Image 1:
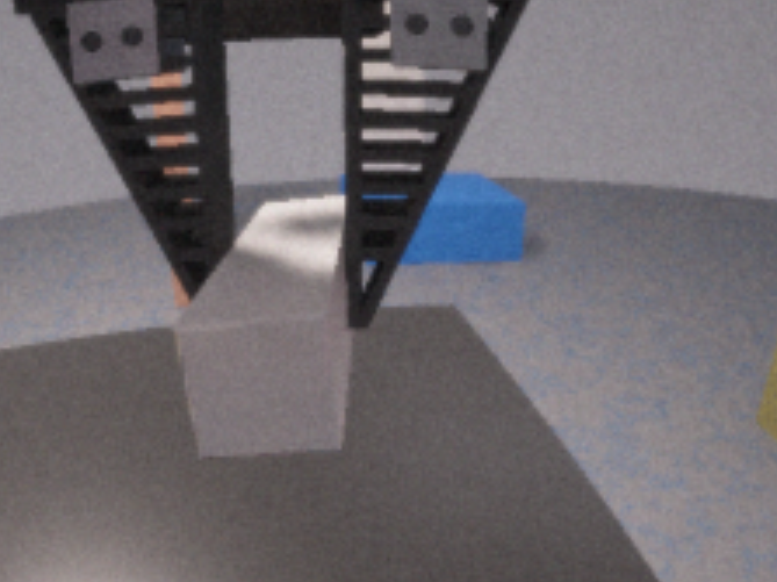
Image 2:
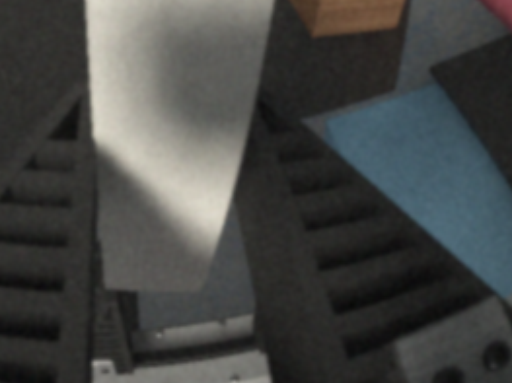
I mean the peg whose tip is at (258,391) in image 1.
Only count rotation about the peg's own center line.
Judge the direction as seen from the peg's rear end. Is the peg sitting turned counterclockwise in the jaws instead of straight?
No
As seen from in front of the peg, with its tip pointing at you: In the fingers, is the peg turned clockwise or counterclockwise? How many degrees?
6° counterclockwise
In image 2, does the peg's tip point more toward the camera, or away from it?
Away
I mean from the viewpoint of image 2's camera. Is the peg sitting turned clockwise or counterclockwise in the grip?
Clockwise
